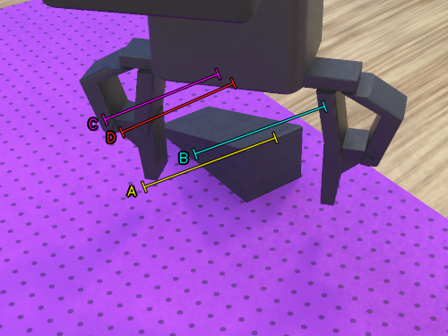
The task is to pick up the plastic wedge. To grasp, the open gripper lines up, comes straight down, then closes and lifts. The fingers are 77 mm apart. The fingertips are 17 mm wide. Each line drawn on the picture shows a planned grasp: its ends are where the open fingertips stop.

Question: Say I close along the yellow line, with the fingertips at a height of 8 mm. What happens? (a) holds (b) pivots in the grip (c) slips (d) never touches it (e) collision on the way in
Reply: a
